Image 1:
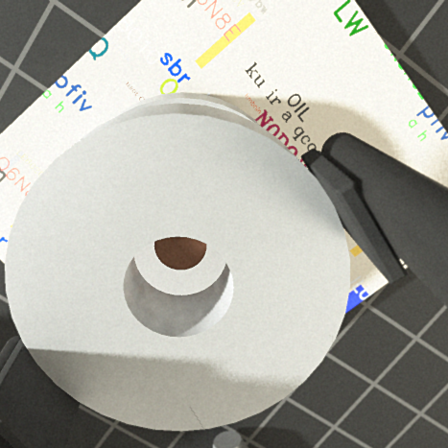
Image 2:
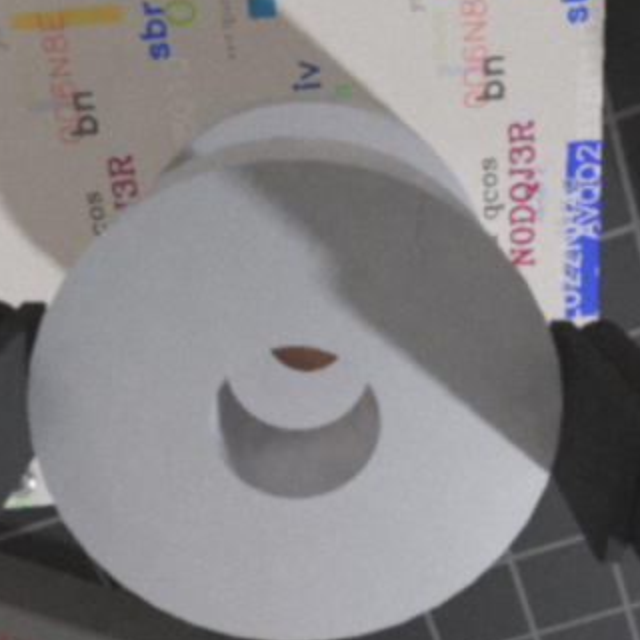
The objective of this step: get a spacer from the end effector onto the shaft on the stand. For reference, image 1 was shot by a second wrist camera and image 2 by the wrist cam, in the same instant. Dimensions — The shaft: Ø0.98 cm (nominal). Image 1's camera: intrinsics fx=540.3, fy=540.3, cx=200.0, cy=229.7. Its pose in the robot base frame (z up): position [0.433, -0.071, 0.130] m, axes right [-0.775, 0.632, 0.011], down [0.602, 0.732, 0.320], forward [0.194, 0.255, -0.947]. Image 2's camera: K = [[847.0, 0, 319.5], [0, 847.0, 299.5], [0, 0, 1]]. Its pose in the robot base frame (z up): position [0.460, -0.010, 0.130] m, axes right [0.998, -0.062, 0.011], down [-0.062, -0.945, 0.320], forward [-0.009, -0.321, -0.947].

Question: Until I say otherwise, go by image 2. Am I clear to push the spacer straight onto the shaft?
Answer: Yes. It's lined up and straight, so push it straight on.
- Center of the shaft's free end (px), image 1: x=180, y=245
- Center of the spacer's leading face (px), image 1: x=180, y=252
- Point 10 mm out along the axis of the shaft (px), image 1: x=179, y=266
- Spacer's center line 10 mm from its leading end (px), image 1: x=179, y=275
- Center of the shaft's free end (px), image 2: x=306, y=334
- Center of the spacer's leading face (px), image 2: x=298, y=364
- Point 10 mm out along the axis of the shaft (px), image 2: x=306, y=367
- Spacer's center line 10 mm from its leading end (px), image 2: x=296, y=403
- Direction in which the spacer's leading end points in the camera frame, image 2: [-0.01, -0.32, 0.95]
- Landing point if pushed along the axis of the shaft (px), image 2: x=298, y=341
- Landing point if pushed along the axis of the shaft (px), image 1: x=181, y=239
